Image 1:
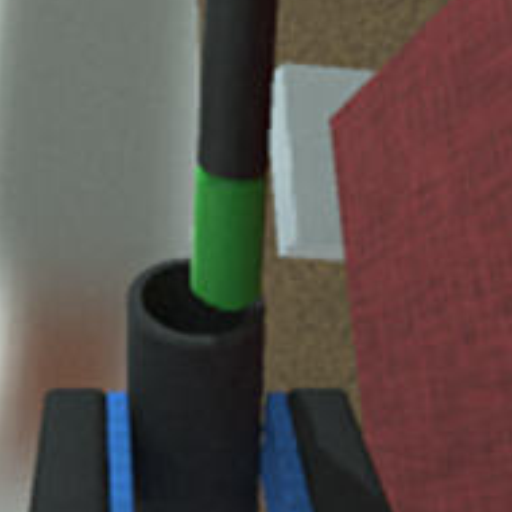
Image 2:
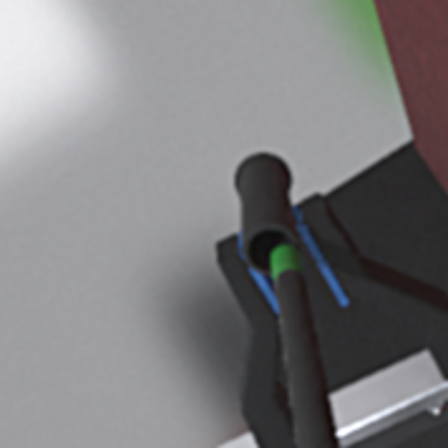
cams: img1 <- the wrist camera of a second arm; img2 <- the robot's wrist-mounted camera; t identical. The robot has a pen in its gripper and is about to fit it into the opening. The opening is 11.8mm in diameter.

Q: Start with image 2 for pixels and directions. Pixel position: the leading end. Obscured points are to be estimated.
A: (285, 257)

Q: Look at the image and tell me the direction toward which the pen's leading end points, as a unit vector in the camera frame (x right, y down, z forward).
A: [-0.08, -0.32, 0.95]

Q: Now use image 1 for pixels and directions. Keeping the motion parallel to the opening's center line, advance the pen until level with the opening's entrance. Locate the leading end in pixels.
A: (225, 313)

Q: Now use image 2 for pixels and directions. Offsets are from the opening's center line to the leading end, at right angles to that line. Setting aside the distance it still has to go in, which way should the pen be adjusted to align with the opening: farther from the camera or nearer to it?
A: Nearer

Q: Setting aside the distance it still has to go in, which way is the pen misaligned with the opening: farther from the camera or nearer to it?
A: Farther

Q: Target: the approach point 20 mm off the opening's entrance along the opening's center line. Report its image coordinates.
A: (274, 288)

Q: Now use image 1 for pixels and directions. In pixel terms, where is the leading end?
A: (225, 293)

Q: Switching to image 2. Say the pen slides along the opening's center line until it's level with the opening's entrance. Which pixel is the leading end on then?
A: (285, 253)

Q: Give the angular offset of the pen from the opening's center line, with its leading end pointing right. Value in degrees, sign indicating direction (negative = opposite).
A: -1

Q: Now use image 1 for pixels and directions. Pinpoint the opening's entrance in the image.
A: (195, 297)

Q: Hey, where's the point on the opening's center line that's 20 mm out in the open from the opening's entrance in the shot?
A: (199, 121)

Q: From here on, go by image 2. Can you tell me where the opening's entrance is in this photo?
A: (270, 250)

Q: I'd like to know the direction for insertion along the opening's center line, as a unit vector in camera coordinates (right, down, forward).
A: [-0.07, -0.36, 0.93]

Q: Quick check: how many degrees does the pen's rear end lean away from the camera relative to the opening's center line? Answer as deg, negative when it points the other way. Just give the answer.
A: -2

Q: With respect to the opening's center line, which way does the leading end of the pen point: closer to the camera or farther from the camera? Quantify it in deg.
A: farther, 2°

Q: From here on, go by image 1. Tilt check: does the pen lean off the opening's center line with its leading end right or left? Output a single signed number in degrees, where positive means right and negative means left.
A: -1
